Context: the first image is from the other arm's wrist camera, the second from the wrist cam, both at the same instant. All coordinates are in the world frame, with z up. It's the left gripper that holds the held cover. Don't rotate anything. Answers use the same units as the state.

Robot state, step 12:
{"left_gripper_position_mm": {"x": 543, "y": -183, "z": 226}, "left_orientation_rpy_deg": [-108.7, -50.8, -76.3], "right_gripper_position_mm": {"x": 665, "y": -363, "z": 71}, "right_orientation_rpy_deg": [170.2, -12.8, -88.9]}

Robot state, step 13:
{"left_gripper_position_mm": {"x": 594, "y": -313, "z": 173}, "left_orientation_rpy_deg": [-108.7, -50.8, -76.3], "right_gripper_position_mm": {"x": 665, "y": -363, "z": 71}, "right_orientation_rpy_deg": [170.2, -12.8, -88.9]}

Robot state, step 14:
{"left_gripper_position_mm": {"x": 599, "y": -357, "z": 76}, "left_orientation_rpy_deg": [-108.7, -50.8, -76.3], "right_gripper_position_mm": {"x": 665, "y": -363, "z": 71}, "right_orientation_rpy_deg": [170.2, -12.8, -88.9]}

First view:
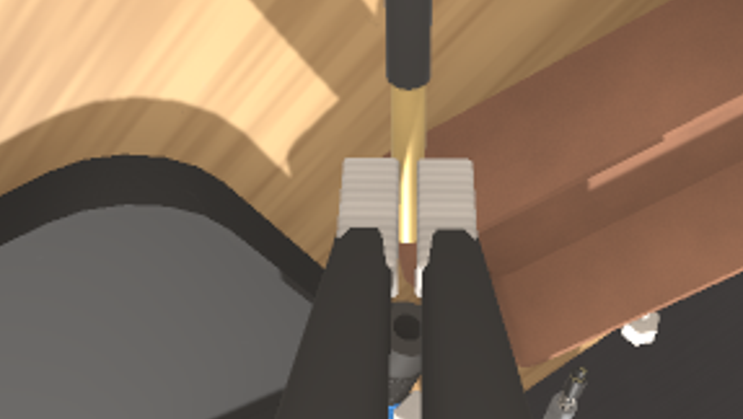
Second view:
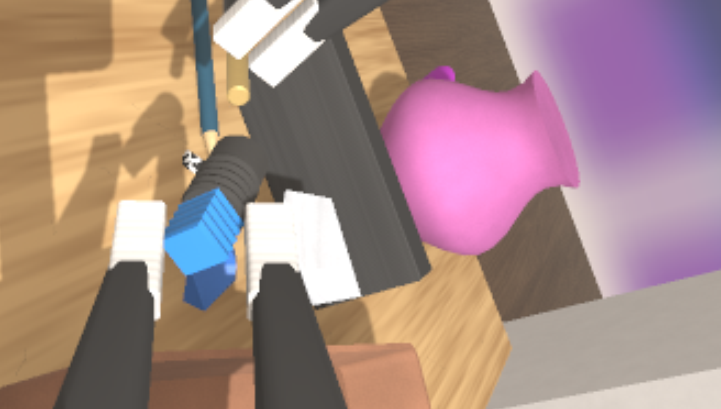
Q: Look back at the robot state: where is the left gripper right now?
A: {"x": 599, "y": -357, "z": 76}
